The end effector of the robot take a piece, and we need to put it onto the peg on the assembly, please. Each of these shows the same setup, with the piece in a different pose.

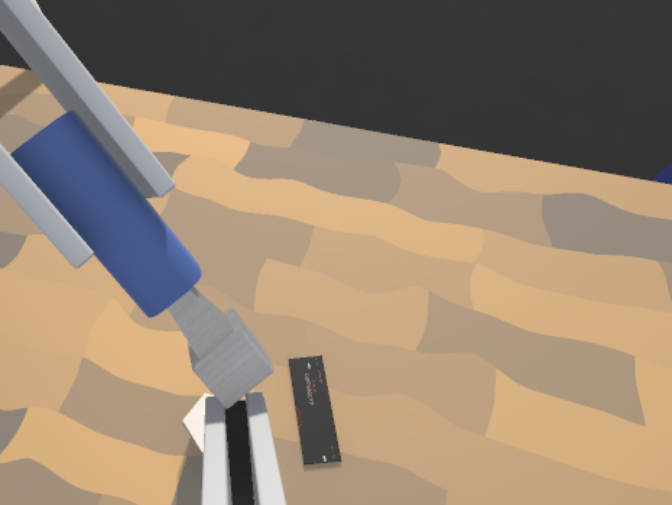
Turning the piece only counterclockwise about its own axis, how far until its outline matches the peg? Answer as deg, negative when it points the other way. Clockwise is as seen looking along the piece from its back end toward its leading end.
-7
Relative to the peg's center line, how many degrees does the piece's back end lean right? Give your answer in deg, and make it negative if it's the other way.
-32
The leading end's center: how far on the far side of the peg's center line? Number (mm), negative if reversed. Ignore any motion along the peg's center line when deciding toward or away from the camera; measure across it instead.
+0.1
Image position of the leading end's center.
(244, 374)
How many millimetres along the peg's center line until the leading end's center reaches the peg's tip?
7.8 mm

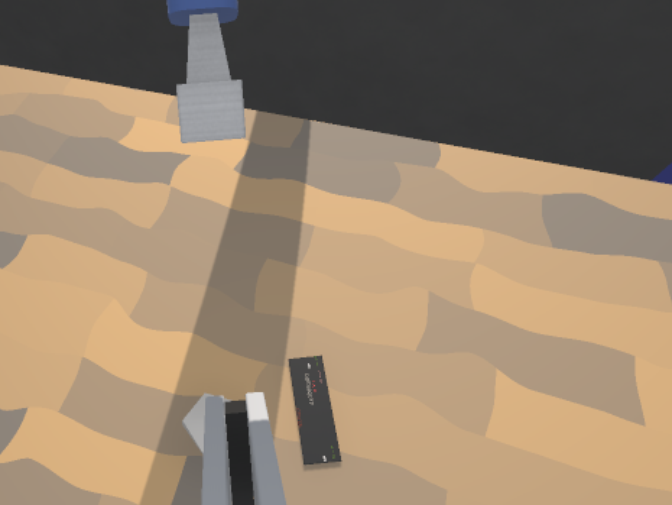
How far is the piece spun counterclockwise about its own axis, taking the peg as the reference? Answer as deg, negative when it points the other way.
0
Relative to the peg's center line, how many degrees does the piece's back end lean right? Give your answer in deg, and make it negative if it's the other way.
0
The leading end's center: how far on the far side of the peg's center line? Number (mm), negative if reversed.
0.0
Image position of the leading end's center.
(213, 140)
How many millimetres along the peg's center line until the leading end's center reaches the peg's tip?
63.5 mm

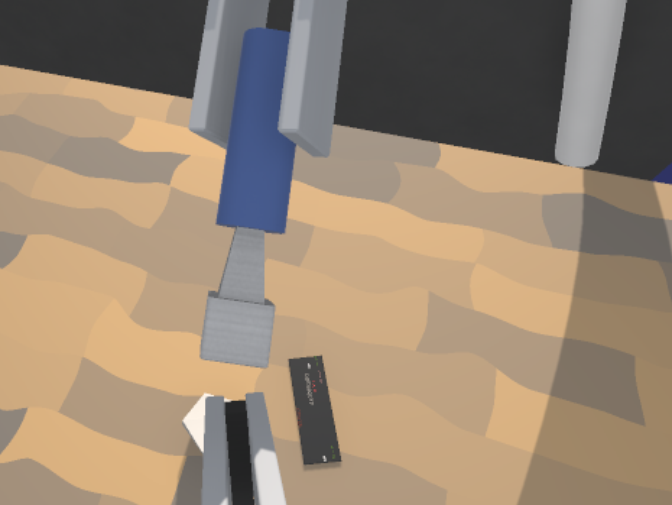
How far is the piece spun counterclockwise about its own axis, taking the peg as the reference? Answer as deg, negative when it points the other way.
0
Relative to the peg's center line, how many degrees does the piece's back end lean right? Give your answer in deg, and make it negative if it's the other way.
+13
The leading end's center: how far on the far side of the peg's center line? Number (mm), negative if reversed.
-9.7
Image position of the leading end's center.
(232, 356)
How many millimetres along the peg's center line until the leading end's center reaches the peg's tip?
17.1 mm

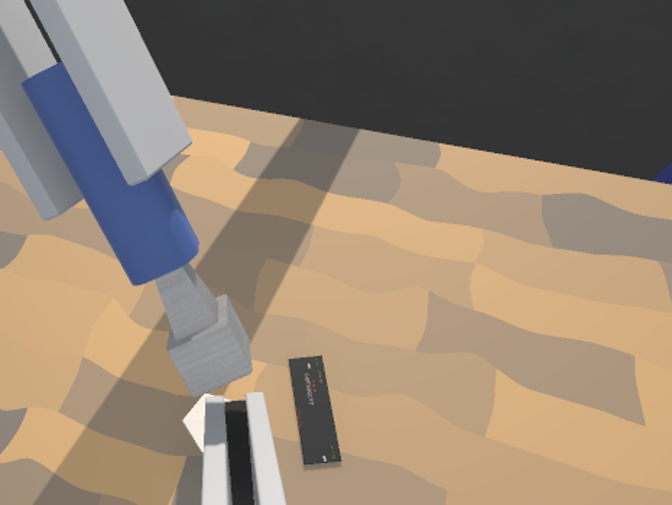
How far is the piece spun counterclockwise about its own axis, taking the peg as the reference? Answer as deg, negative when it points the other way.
-2
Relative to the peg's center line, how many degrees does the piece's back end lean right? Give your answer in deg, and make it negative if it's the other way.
-21
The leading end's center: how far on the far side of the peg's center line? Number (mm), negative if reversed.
-6.7
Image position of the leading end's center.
(222, 366)
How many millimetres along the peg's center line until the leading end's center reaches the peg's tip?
13.5 mm
